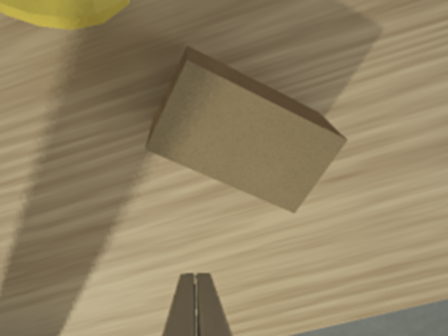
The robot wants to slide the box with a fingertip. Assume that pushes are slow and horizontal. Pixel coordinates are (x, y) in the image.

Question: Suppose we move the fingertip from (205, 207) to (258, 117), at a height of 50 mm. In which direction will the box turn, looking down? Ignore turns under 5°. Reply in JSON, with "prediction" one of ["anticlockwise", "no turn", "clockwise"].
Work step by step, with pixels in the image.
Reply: In the image, it goes mostly up.
The center of mass is at (240, 128). Projected to the push's height, it's at (244, 140).
The push's line passes through the center of mass.
Pushing up, through the center of mass, slides it with almost no turn.
Answer: {"prediction": "no turn"}
